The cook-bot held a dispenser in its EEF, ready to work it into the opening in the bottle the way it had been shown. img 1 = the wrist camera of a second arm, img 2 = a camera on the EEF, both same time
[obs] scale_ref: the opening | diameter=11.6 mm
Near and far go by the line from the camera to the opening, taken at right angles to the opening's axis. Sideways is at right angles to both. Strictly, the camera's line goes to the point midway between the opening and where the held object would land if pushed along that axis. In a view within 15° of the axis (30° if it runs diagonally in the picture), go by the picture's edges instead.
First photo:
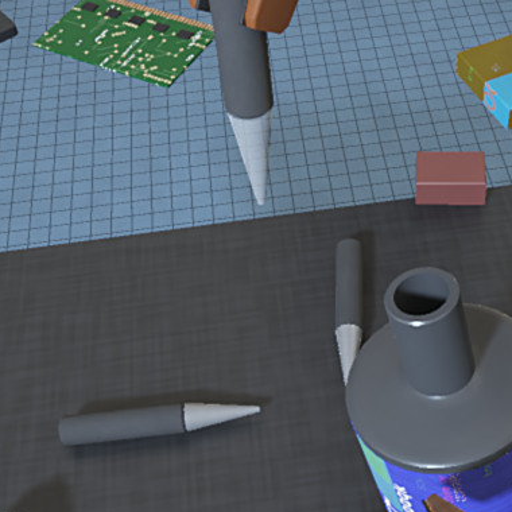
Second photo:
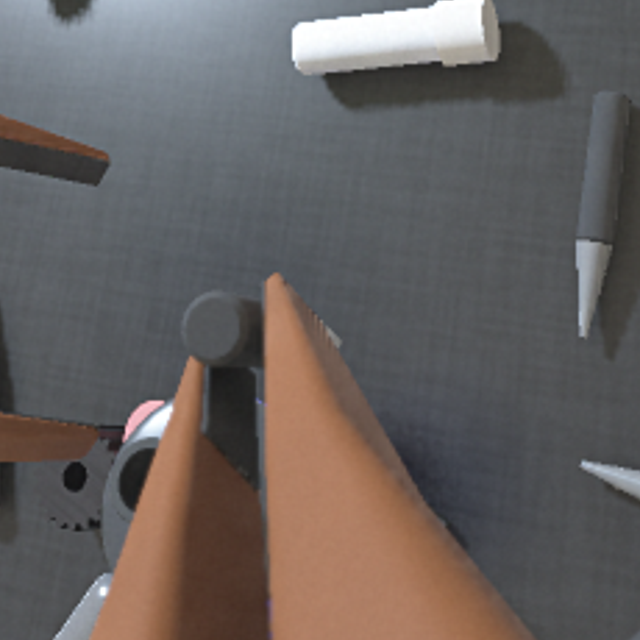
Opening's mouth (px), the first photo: (421, 294)
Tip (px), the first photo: (261, 202)
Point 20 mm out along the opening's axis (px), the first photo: (403, 225)
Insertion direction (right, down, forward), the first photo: [0.21, 0.63, 0.74]
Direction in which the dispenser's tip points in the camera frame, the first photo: [0.02, 0.70, 0.71]
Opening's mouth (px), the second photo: (146, 480)
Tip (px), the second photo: (336, 342)
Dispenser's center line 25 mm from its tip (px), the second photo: (297, 337)
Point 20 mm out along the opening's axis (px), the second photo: (102, 462)
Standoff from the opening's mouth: 6 mm
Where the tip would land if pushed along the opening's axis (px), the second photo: (345, 350)
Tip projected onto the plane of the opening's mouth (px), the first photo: (270, 222)
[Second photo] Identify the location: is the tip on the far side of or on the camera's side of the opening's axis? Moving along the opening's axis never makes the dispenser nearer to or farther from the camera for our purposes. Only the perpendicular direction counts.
Camera's side
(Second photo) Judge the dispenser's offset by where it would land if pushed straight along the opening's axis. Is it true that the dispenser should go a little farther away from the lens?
Yes
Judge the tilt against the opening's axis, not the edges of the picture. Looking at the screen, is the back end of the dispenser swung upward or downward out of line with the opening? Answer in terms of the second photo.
downward
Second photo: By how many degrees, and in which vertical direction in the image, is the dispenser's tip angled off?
10° up
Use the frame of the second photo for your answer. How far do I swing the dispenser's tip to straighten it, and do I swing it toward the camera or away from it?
6°, toward the camera
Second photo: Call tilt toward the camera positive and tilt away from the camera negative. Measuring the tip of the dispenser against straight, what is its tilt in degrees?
-6°
